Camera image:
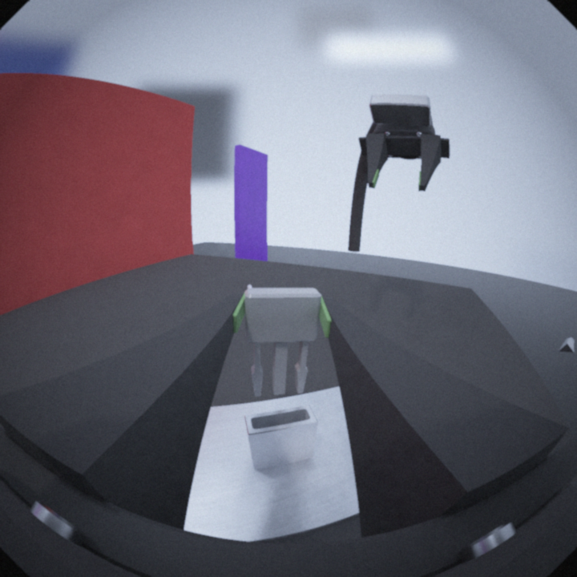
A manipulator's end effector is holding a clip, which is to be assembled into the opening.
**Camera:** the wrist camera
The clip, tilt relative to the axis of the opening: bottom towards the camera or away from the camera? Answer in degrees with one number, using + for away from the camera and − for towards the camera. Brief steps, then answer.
Bottom at (278, 391)
30 mm back along its center line: (281, 332)
If it were straight, that would be at (277, 333)
The difference has a component of 0.5 px away from the camera
At about 1.24 px/mm, that's 0.5 / 1.24 = 0.4 mm
Its back end leans asin(0.4 / 30) = 1° that way, so its bottom points towards the camera
So: -1

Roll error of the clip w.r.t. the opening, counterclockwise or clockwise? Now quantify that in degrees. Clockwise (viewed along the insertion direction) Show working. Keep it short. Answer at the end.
Across its bottom, its midline runs from (254, 392) to (301, 389)
Matched to the opening, that would run from (254, 393) to (301, 387)
So it's rolled about 5° clockwise
So: Clockwise, 5°

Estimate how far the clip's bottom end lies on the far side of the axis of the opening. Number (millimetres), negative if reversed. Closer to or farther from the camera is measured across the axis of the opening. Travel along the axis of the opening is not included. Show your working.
Bottom at (278, 391), opening at (280, 419)
Gap along the axis ≈ 5.1 mm
Pushed straight in, it lands at (278, 398)
Its miss has a component of 20.2 px away from the camera
Scale that way ≈ 1.59 px/mm
Offset = 20.2 / 1.59 = 12.7 mm
So: 12.7

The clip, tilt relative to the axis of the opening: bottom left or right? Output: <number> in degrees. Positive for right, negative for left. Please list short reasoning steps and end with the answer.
Bottom at (278, 391)
30 mm back along its center line: (281, 332)
If it were straight, that would be at (277, 333)
The difference has a component of 3.5 px right
At about 2.59 px/mm, that's 3.5 / 2.59 = 1.4 mm
Its back end leans asin(1.4 / 30) = 3° that way, so its bottom points left
So: -3

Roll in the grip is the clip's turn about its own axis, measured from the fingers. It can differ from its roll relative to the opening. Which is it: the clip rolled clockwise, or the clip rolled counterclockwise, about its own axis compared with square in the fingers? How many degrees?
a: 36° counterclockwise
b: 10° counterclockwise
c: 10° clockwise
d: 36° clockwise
b

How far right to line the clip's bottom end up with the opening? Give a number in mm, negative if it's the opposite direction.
0.7

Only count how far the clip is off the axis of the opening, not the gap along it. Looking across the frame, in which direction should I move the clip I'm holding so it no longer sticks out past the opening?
To the right.

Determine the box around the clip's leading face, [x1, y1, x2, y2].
[254, 385, 303, 396]

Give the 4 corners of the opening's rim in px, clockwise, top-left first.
(250, 417), (306, 408), (311, 418), (252, 429)

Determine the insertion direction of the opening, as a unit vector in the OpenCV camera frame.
[-0.01, 0.95, 0.31]

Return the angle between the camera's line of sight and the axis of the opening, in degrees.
41°

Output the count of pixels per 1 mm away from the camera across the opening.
1.7

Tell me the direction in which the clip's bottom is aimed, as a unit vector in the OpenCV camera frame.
[-0.06, 0.95, 0.30]
